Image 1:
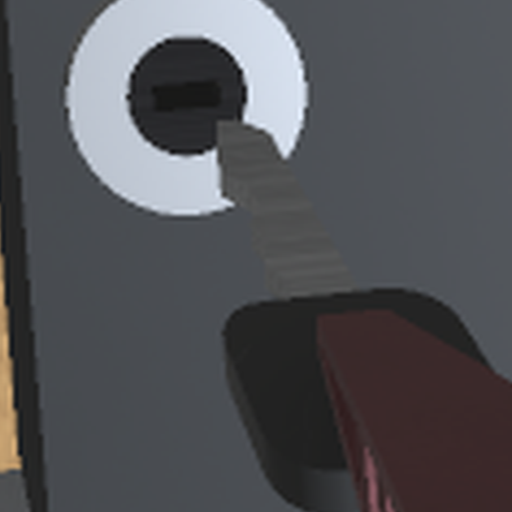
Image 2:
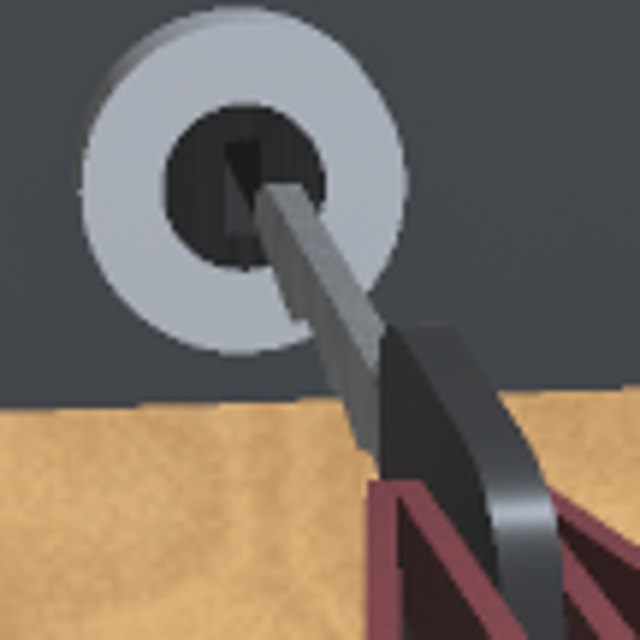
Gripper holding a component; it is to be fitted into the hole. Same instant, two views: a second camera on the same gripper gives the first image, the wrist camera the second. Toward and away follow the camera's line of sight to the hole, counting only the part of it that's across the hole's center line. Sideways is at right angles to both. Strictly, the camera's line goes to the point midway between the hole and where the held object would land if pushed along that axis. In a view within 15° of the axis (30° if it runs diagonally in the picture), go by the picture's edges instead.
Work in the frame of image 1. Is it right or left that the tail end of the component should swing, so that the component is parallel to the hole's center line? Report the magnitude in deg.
0.0°
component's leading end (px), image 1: (228, 132)
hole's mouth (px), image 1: (187, 95)
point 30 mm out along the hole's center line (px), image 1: (273, 268)
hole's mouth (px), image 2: (243, 187)
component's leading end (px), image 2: (271, 208)
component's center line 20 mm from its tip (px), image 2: (360, 368)
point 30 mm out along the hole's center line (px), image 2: (369, 428)
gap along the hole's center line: 7.6 mm
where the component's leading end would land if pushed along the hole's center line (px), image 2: (243, 157)
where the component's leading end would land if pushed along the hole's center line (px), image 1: (208, 93)
